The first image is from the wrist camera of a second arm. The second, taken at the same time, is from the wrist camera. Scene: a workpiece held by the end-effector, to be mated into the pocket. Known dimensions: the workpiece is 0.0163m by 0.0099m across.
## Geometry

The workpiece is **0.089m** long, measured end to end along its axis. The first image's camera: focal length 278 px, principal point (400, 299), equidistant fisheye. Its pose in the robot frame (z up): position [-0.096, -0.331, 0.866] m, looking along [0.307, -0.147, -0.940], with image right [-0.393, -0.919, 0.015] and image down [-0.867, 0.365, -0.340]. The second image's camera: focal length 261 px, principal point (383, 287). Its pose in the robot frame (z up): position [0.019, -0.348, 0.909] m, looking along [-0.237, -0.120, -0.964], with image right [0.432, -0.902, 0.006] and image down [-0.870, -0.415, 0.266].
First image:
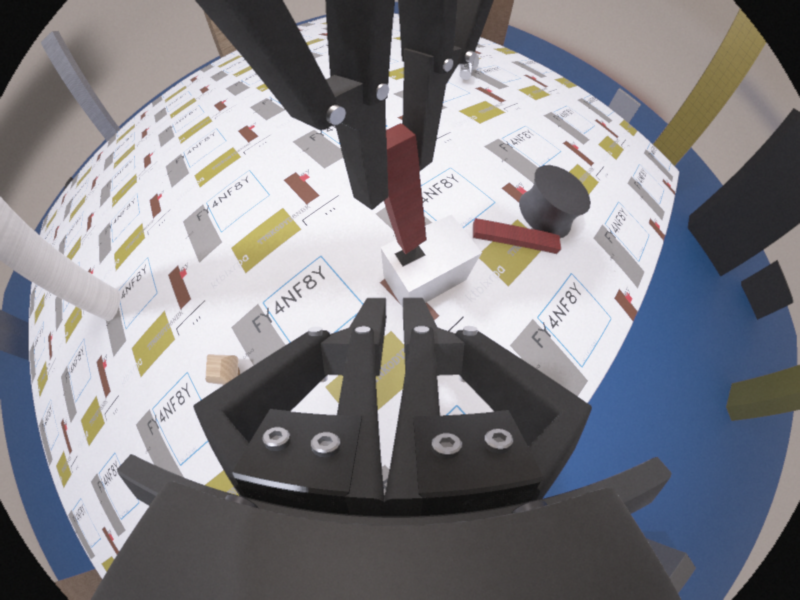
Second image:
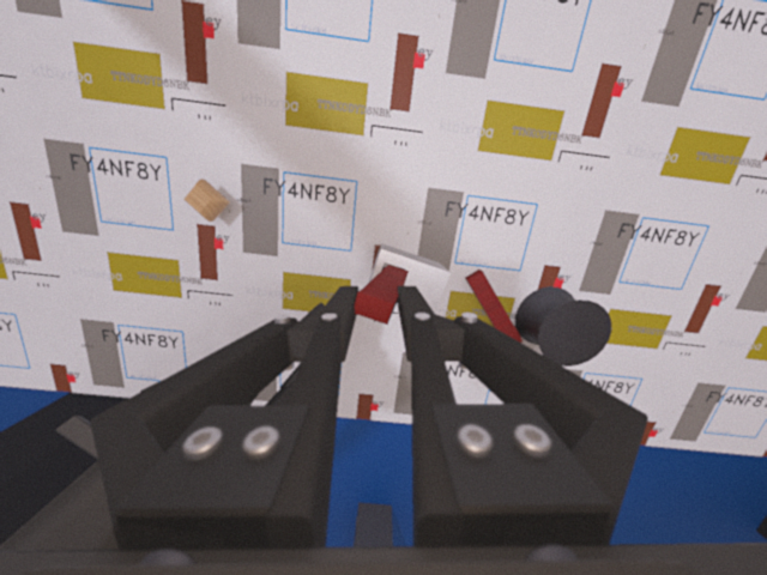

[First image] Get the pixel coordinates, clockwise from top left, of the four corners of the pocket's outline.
(393, 253), (417, 242), (426, 255), (402, 267)
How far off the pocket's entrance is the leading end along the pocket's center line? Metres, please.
0.0114 m
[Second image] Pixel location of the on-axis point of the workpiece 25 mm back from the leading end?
(392, 280)
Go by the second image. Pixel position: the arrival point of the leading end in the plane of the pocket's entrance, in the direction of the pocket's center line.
(396, 270)
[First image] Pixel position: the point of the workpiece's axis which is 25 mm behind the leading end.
(407, 222)
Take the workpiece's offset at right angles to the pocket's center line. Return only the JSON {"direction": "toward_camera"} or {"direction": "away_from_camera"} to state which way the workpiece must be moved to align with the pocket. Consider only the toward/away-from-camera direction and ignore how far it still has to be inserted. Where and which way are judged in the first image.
{"direction": "toward_camera"}
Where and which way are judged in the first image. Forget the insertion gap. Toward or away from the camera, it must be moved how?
Toward the camera
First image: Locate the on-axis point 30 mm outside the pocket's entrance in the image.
(412, 228)
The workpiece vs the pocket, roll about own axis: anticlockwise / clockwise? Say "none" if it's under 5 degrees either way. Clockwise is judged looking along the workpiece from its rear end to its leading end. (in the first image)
none
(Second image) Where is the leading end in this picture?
(396, 273)
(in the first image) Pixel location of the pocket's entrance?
(410, 254)
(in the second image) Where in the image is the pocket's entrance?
(392, 272)
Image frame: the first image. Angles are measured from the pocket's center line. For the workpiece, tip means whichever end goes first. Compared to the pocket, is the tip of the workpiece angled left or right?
Right.
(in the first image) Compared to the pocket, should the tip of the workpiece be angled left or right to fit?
Left.
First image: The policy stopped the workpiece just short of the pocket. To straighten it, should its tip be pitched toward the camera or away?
Its tip should be pitched toward the camera.
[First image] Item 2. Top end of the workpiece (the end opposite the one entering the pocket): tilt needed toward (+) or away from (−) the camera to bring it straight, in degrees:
-6.6°
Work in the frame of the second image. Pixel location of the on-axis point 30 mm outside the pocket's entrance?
(394, 281)
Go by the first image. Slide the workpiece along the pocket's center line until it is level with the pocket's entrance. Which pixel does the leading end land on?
(411, 250)
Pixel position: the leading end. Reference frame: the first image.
(412, 241)
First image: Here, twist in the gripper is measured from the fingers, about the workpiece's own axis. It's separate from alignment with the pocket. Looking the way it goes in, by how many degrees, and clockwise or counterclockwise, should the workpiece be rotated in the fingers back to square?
It should be rotated 16.6° counterclockwise back to square.
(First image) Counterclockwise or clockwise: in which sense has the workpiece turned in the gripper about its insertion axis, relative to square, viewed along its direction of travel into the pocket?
Clockwise
